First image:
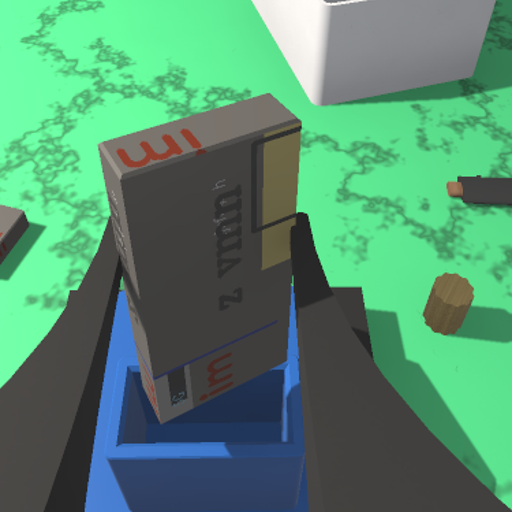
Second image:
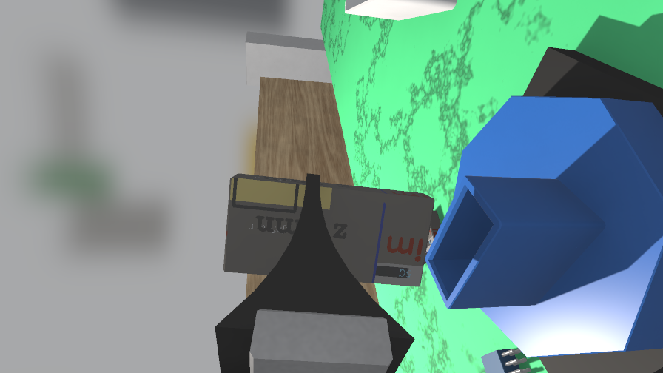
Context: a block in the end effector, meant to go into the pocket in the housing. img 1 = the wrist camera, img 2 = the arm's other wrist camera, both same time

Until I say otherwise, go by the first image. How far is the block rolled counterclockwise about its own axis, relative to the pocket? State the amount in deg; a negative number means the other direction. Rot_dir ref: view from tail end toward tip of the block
29
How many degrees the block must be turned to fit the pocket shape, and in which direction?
29° clockwise
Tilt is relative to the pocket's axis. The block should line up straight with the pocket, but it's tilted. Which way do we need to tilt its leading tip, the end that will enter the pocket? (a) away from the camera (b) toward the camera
a
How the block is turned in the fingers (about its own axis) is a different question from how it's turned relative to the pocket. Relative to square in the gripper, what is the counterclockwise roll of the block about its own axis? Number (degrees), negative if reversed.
29
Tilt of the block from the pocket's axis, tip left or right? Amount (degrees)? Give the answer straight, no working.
Left, 1 deg
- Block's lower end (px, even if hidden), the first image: (216, 374)
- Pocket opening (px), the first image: (206, 403)
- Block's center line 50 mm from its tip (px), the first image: (207, 220)
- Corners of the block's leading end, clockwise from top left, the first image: (146, 388), (263, 333), (283, 361), (162, 422)
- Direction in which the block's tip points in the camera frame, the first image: [0.00, 0.79, 0.61]
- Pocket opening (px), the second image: (455, 244)
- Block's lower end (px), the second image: (422, 239)
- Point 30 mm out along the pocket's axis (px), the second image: (381, 245)
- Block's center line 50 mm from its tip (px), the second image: (288, 226)
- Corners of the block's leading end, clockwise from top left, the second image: (425, 195), (434, 200), (420, 284), (412, 273)
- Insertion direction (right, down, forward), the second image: [0.98, 0.03, 0.19]
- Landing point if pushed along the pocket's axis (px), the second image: (458, 239)
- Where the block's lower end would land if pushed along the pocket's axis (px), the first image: (218, 401)
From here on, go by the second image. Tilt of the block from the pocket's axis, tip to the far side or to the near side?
Near side
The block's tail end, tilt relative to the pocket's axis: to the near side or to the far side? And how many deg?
Far side, 4 deg
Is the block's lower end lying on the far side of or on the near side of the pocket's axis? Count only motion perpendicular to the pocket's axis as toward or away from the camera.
Near side
